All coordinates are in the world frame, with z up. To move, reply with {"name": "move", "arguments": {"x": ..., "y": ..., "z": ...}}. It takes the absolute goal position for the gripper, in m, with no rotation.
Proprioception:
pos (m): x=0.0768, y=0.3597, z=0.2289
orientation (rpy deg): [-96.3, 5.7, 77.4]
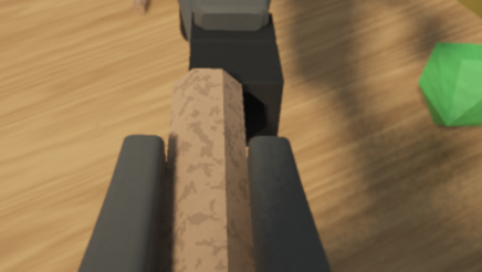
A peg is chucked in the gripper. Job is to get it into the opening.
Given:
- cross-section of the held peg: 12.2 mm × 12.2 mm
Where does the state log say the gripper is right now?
x=0.0768, y=0.3597, z=0.2289
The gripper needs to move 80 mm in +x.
{"name": "move", "arguments": {"x": 0.1568, "y": 0.3597, "z": 0.2289}}
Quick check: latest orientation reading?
[-96.3, 5.7, 77.4]
